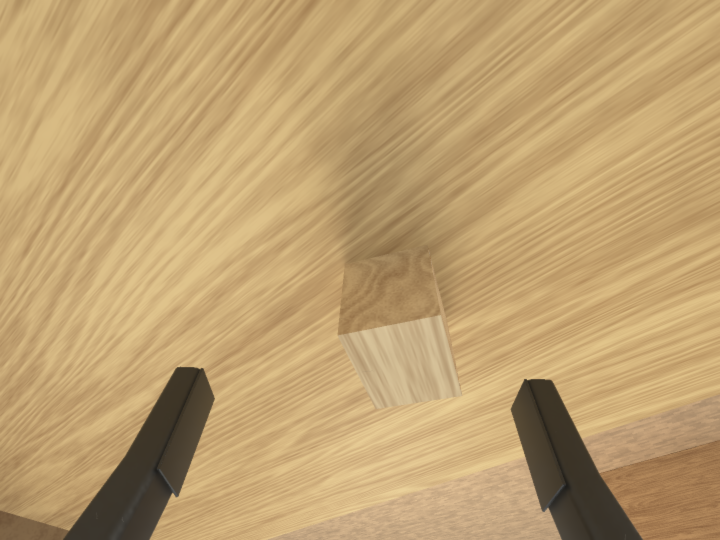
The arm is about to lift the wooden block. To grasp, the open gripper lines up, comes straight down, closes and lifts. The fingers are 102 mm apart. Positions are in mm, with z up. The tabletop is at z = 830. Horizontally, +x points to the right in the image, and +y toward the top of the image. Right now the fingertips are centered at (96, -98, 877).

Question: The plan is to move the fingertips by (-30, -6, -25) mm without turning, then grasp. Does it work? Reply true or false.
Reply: false

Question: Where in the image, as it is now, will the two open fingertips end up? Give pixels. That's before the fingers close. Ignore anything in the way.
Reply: (159, 335) and (416, 344)

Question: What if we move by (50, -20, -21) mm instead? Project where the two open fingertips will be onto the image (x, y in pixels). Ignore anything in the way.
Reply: (361, 372) and (614, 381)

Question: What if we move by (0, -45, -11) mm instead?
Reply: (244, 424) and (482, 433)

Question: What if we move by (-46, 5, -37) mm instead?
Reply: (124, 295) and (377, 303)

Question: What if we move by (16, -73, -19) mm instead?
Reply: (292, 440) and (500, 448)

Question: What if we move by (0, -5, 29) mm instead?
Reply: (178, 481) and (543, 495)

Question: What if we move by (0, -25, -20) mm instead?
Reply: (240, 377) and (487, 386)

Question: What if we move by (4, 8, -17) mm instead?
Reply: (232, 329) and (520, 339)
